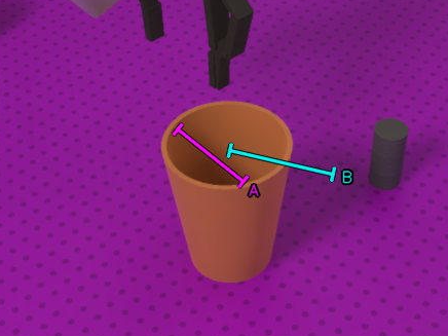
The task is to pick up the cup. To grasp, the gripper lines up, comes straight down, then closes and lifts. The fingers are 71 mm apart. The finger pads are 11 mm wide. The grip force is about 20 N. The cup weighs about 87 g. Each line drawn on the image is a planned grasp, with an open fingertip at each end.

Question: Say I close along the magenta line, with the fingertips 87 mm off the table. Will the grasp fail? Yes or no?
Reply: No
